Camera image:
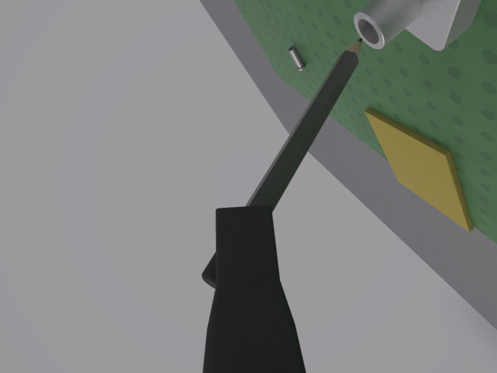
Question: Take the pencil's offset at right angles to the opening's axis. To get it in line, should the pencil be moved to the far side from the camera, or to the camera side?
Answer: To the camera side, 5 mm.
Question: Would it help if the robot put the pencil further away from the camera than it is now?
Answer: No
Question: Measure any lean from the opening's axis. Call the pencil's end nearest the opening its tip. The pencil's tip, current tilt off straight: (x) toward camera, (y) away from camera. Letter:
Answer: y
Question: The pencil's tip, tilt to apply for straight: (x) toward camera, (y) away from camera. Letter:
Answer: x
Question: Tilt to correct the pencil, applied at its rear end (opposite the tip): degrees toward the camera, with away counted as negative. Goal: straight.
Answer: -33°
